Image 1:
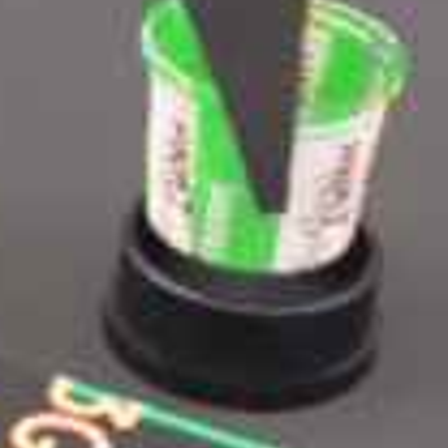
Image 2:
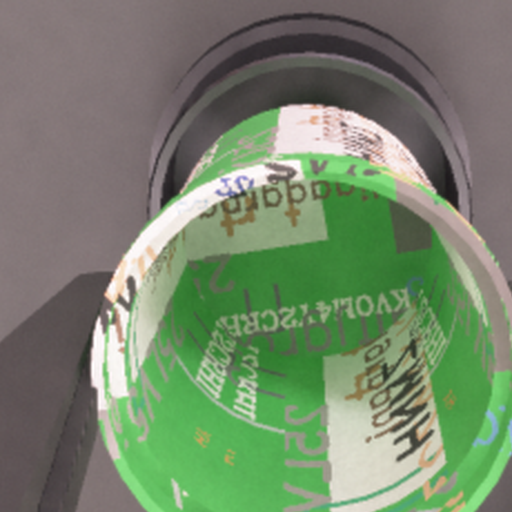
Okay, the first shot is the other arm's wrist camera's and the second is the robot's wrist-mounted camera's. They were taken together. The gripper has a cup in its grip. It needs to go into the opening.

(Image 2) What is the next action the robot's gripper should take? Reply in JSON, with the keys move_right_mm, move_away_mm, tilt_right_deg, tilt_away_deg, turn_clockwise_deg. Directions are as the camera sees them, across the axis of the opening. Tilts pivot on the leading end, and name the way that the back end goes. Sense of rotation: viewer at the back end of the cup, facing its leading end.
{"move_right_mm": 0.2, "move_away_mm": -0.8, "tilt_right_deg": 0, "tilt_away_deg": 0, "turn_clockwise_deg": 0}
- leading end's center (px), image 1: (251, 215)
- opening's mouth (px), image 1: (253, 236)
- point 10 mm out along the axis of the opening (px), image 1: (261, 182)
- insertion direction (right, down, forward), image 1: [-0.14, 0.81, 0.57]
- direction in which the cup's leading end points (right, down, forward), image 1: [-0.14, 0.81, 0.57]
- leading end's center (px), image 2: (307, 234)
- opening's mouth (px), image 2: (309, 214)
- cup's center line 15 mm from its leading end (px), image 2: (308, 293)
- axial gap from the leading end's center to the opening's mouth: 3.9 mm
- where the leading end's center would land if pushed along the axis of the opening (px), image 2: (307, 221)
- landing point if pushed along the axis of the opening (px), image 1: (248, 236)
